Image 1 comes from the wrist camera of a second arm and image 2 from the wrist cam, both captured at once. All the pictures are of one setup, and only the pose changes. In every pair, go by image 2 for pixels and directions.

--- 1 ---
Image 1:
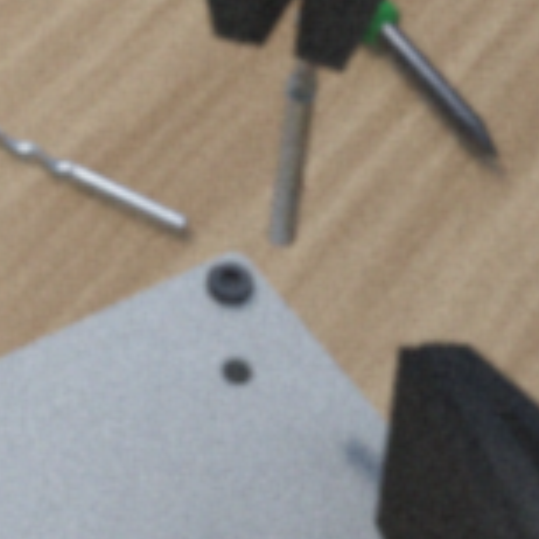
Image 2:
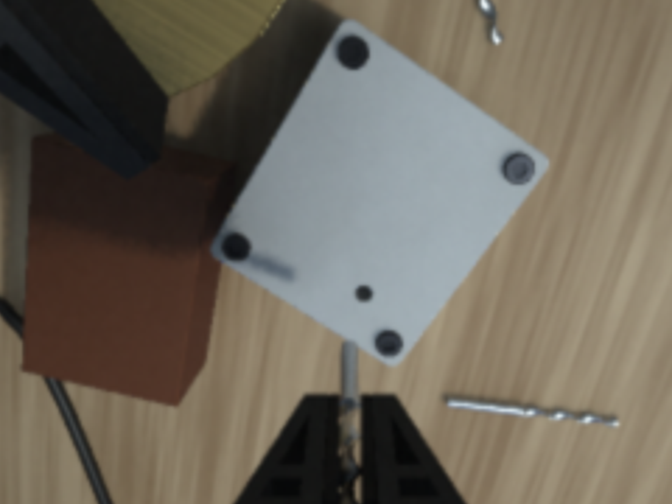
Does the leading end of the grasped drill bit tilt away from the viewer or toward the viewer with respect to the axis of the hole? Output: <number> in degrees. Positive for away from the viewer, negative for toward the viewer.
-2

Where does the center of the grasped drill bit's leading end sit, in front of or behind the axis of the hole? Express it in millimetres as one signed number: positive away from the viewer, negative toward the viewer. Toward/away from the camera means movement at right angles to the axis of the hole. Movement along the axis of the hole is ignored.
+2.8

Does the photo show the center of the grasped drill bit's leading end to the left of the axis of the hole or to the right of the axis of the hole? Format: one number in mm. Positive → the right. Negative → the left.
-1.2

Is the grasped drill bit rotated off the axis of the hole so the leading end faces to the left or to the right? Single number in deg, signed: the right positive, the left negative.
-4
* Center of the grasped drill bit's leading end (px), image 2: [349, 346]
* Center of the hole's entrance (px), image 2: [363, 293]
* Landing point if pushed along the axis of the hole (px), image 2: [356, 303]

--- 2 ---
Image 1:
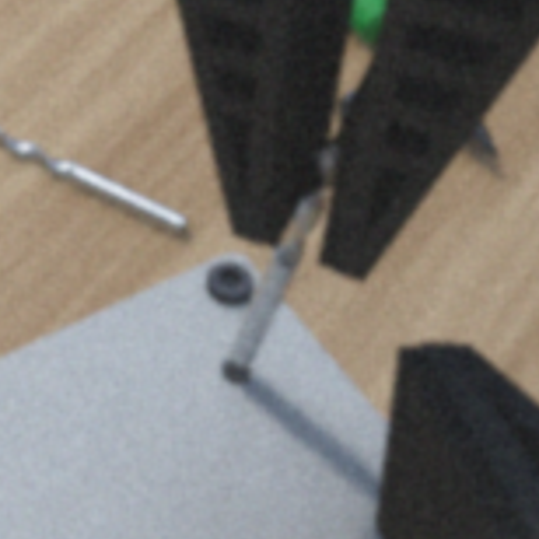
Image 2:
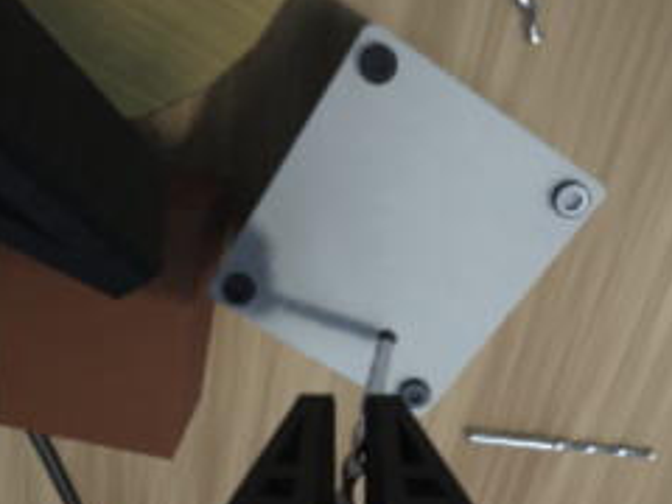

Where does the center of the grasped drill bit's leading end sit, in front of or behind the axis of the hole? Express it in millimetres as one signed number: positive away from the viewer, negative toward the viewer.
-0.1

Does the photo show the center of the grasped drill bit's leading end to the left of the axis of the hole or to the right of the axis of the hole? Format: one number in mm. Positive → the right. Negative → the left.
-0.2

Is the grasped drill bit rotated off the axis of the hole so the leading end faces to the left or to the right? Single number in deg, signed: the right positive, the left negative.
+8
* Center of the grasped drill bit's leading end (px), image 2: [385, 346]
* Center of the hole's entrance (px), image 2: [386, 339]
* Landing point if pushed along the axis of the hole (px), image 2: [385, 338]

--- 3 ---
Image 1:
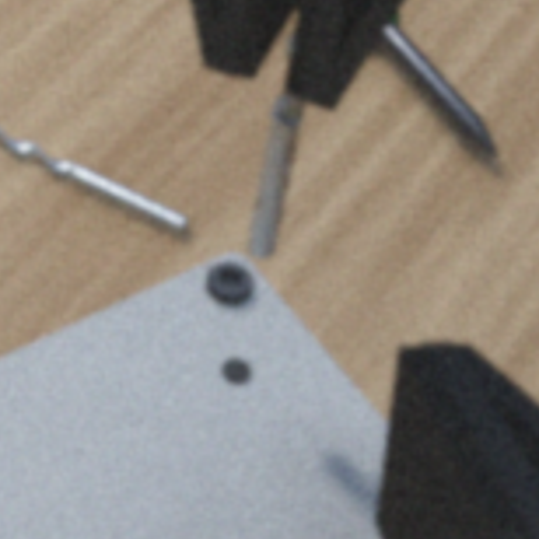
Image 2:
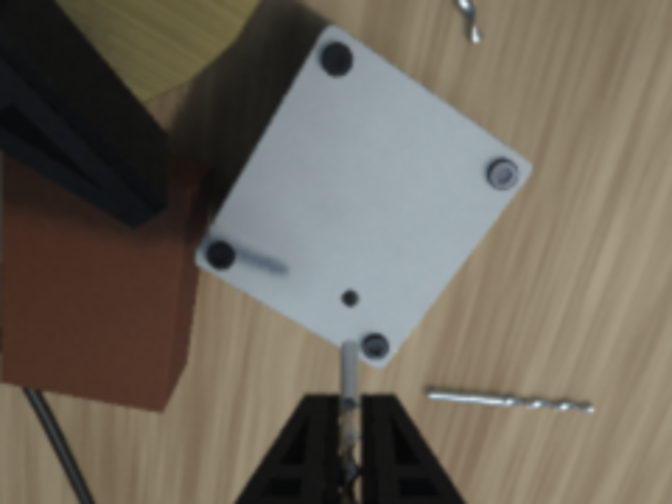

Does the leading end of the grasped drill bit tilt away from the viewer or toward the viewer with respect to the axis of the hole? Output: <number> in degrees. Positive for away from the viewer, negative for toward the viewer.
0

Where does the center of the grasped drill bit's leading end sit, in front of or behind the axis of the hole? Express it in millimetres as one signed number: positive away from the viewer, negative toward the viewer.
0.0

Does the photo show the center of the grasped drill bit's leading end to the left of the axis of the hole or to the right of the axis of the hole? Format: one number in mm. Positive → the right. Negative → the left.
0.0

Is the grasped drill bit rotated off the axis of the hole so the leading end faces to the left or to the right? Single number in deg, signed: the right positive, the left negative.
0
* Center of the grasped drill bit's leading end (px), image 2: [349, 346]
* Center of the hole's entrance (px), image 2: [349, 298]
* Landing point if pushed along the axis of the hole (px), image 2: [349, 298]

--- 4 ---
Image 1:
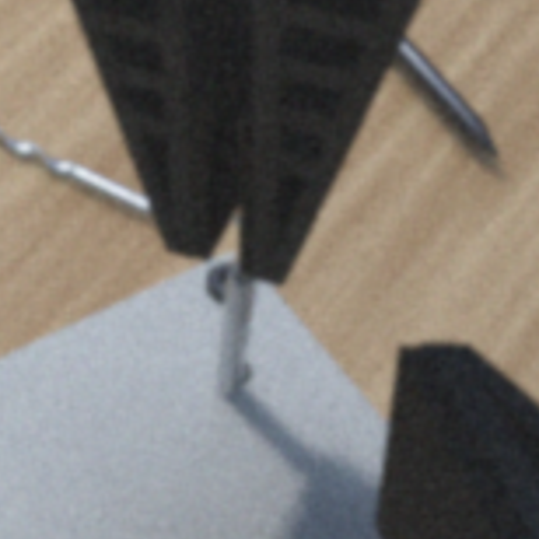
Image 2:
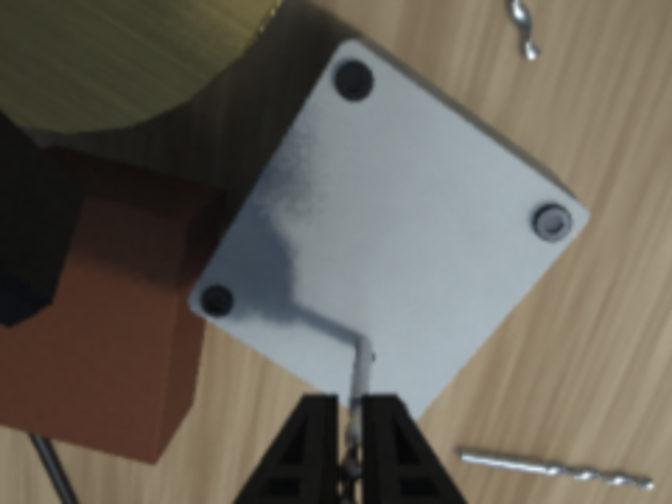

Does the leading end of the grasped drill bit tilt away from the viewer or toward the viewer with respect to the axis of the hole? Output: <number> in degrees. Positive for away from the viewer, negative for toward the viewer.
0

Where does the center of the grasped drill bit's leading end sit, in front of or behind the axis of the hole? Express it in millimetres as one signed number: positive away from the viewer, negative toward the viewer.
-2.8

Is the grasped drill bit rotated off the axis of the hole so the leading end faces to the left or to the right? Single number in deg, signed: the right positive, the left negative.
-2
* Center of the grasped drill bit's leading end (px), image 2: [364, 345]
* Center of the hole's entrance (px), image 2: [363, 356]
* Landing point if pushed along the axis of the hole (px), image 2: [364, 344]

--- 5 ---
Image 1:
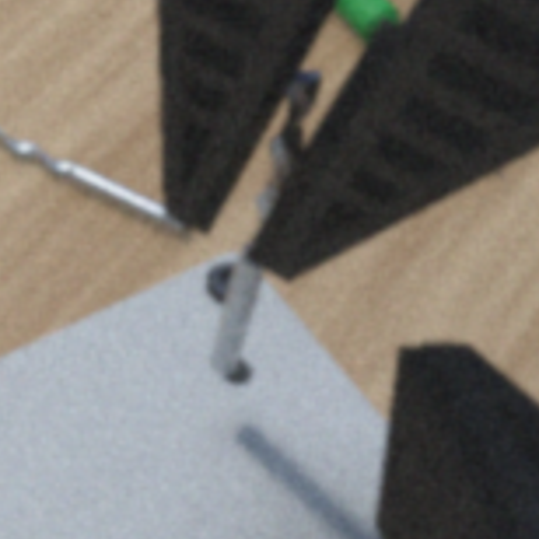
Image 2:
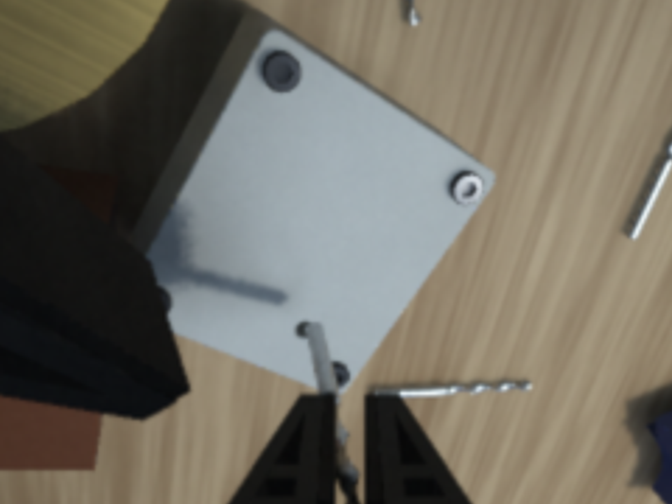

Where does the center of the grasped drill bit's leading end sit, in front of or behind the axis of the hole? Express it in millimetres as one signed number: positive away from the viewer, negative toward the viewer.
-5.7

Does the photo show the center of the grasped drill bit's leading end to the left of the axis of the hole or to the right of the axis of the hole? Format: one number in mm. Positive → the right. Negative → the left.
+2.0

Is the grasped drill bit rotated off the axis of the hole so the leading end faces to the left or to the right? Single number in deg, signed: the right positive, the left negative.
+3
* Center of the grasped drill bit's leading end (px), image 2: [314, 328]
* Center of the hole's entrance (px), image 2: [304, 330]
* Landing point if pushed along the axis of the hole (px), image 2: [306, 305]

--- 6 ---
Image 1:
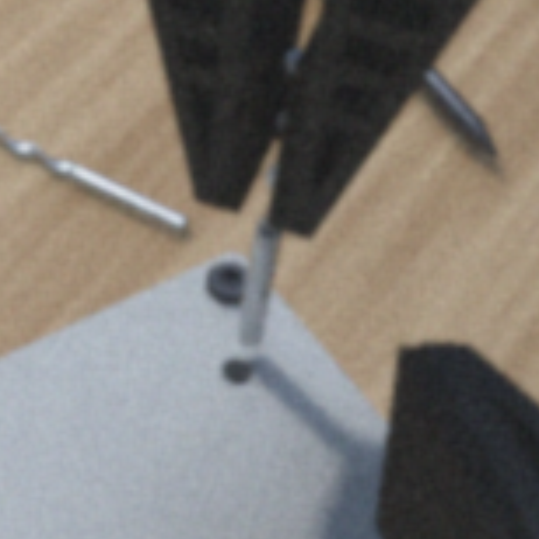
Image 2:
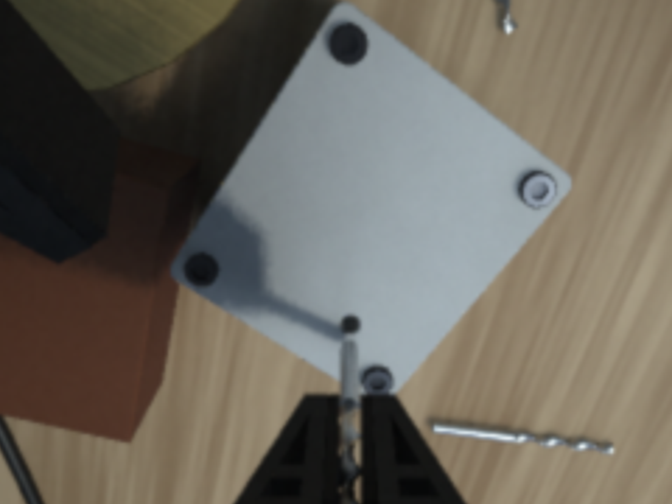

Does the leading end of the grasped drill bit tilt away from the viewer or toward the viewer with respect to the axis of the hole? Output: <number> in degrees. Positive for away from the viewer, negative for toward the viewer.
+1

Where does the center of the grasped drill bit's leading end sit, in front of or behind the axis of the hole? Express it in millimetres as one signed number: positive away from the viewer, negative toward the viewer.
+3.3

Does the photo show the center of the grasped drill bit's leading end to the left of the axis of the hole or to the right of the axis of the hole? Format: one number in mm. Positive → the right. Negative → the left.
-0.1

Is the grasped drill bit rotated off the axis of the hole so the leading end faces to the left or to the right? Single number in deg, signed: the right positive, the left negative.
0
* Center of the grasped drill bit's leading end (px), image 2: [349, 346]
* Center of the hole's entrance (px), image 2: [350, 324]
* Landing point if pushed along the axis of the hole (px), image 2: [349, 339]
